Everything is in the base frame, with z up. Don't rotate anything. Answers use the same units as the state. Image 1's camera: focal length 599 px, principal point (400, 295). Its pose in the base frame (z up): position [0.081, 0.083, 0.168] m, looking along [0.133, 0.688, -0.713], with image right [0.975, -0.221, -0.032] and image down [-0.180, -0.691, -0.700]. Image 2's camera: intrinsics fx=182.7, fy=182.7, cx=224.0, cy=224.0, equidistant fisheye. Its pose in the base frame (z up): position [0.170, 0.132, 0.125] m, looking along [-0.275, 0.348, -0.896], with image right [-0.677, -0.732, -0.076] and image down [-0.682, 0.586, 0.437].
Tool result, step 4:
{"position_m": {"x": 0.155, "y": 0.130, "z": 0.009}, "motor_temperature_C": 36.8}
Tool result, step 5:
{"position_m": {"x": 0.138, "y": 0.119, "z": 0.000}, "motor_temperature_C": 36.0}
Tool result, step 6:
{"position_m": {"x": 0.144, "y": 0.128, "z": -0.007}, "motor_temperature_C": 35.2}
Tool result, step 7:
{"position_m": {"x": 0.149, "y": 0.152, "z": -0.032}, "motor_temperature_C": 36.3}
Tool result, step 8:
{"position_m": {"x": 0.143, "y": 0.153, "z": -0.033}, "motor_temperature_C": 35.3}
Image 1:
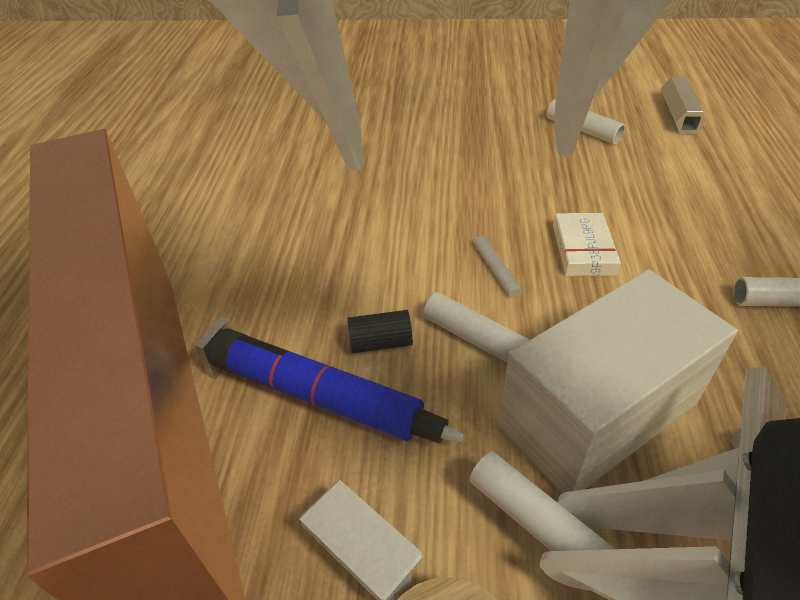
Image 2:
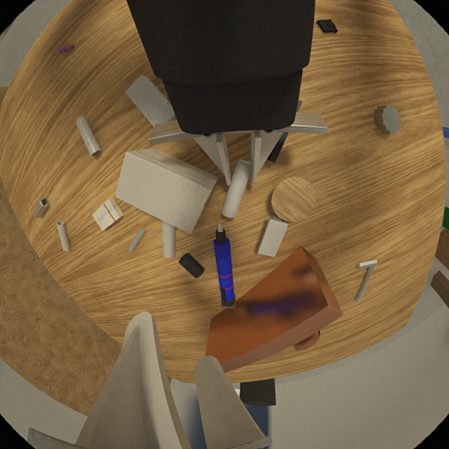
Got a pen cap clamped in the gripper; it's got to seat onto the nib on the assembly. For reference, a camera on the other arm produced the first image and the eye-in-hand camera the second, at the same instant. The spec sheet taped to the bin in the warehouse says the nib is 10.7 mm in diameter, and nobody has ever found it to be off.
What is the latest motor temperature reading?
35.3 C
